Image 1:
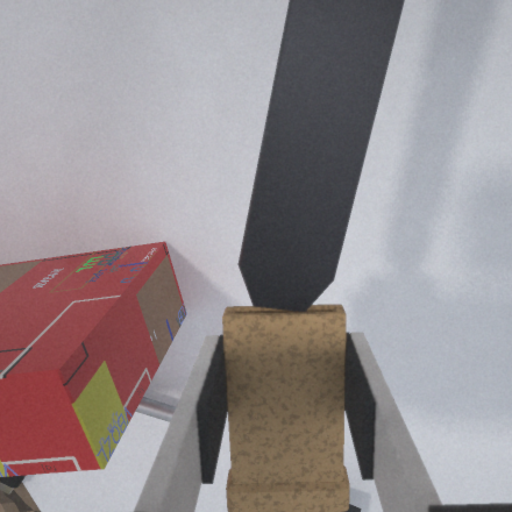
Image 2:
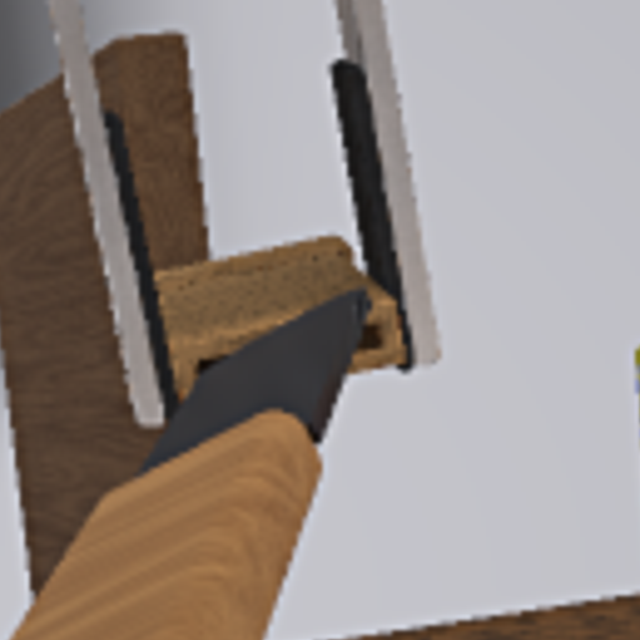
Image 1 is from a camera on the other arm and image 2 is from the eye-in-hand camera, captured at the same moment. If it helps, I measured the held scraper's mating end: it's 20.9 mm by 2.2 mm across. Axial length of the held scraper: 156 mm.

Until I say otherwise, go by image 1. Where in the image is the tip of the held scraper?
[279, 308]

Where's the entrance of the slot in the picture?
[284, 309]

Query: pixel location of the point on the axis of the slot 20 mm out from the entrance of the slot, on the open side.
[282, 218]

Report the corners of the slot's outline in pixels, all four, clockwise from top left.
[235, 308], [333, 306], [334, 310], [233, 313]

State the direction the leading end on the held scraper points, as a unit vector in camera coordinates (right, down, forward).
[-0.22, 0.93, 0.29]

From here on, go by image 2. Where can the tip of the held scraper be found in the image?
[293, 323]

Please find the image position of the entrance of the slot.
[289, 355]

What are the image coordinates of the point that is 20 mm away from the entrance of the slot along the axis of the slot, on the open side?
[311, 387]

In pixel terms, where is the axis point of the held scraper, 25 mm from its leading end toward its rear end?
[268, 373]

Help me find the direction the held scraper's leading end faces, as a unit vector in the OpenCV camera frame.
[0.20, -0.34, 0.92]

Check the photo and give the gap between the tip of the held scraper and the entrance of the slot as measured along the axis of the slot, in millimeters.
1.5

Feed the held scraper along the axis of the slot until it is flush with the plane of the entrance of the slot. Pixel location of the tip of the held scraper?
[291, 321]

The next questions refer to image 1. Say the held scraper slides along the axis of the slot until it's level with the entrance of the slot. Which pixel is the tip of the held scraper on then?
[279, 315]

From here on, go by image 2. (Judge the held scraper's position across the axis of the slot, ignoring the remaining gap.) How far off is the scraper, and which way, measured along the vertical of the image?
4.0 mm toward the top

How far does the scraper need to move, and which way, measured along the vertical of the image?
4.0 mm toward the bottom

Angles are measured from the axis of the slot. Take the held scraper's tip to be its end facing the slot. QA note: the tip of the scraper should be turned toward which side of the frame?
Left

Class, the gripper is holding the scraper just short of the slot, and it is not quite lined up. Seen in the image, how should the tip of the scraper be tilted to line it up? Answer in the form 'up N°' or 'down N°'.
down 3°

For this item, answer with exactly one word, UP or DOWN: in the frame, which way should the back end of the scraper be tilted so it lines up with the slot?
UP

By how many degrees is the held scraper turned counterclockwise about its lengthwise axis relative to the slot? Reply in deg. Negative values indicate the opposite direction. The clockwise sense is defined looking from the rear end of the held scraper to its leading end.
18

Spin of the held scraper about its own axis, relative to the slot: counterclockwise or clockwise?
counterclockwise
